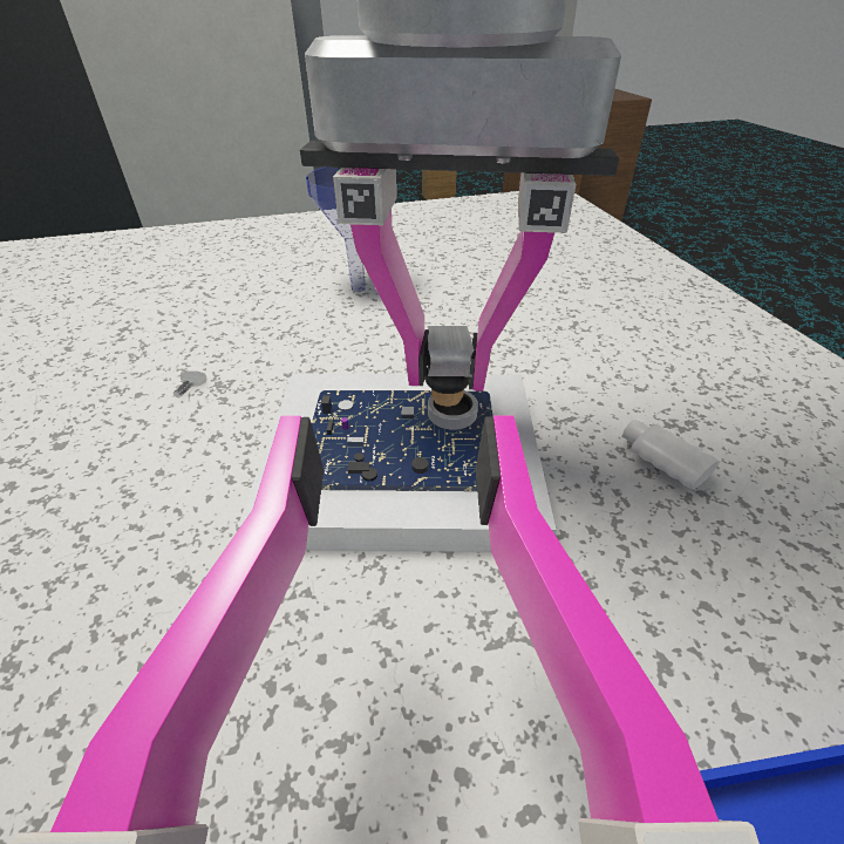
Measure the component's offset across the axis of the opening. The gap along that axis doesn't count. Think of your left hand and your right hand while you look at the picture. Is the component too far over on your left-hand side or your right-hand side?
It's too far over on the left-hand side.
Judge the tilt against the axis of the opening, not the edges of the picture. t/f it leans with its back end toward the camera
false
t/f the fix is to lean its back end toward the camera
true
